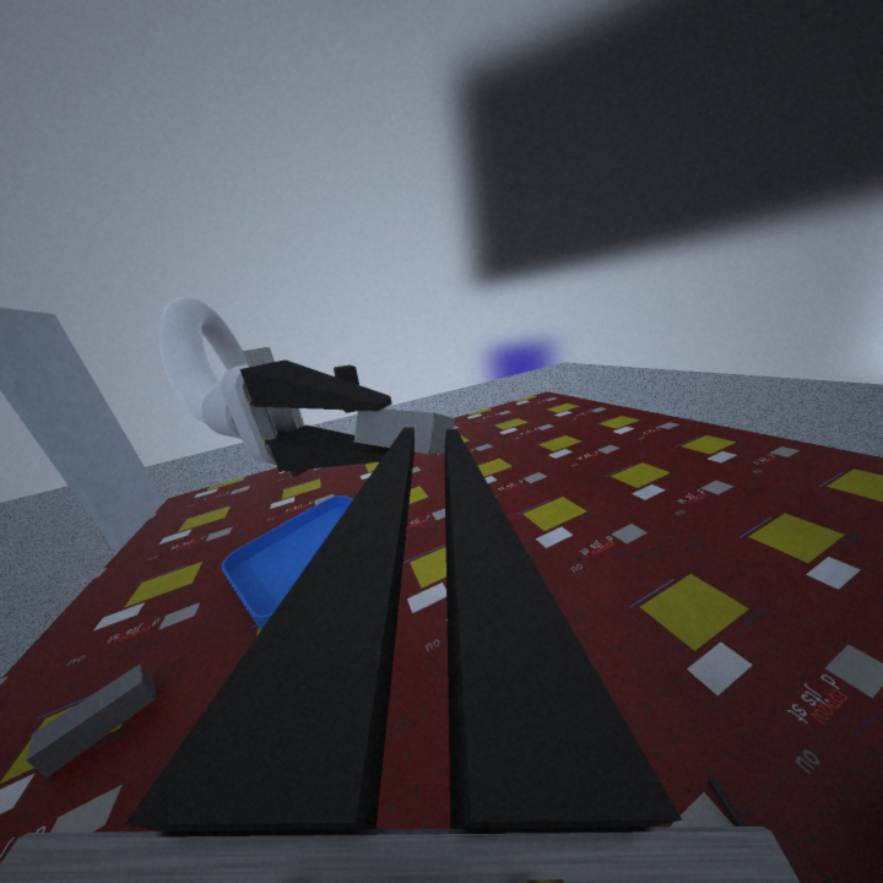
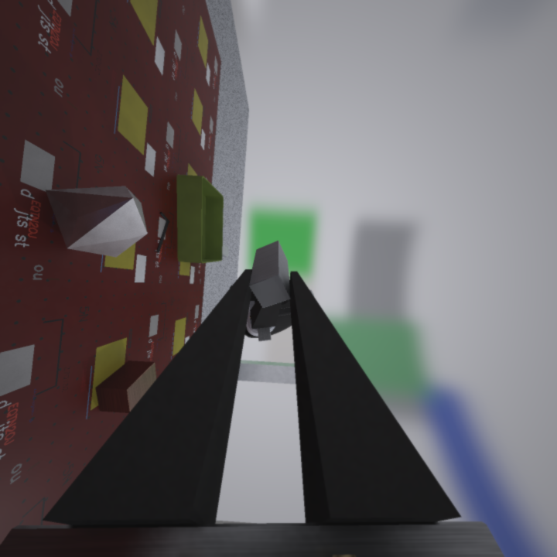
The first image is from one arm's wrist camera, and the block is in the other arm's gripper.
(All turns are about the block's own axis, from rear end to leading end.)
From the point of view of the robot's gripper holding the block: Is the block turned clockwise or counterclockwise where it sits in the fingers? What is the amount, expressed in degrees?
counterclockwise, 27°
